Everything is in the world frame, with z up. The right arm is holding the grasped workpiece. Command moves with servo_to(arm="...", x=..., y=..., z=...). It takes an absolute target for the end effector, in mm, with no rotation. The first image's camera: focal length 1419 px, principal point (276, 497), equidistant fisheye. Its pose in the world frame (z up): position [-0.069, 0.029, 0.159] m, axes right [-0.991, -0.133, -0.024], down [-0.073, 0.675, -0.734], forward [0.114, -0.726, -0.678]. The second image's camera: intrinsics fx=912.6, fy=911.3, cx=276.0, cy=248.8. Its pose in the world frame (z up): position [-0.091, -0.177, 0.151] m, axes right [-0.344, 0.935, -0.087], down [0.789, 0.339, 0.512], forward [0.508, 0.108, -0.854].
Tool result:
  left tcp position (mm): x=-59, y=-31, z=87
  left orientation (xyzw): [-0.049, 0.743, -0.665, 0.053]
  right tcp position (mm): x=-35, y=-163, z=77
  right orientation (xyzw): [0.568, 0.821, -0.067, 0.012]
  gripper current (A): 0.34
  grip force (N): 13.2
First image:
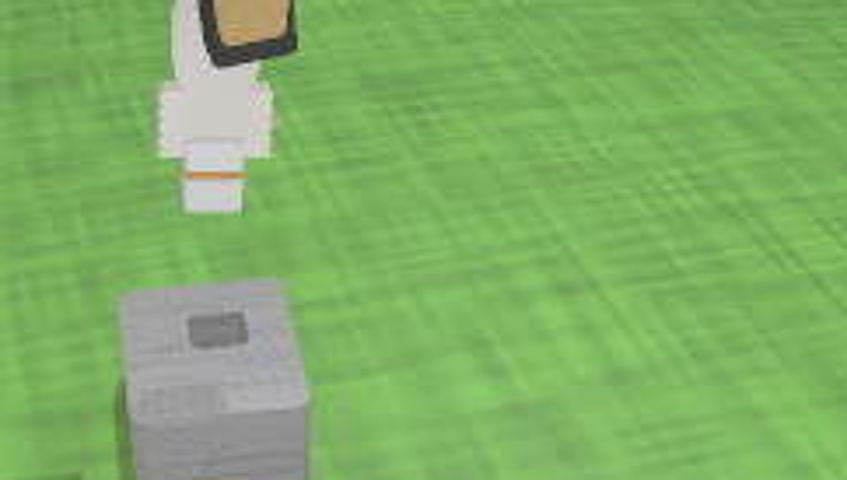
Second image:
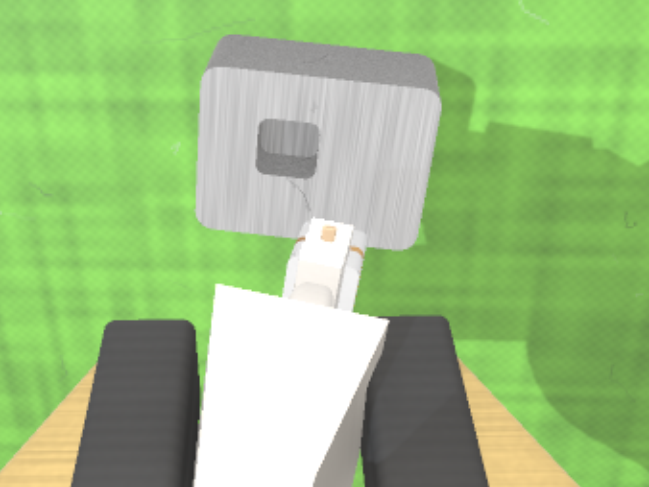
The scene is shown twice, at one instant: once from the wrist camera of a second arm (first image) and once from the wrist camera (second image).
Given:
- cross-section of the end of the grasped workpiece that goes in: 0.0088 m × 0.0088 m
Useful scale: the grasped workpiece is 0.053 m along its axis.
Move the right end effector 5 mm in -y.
servo_to(arm="right", x=-35, y=-168, z=77)
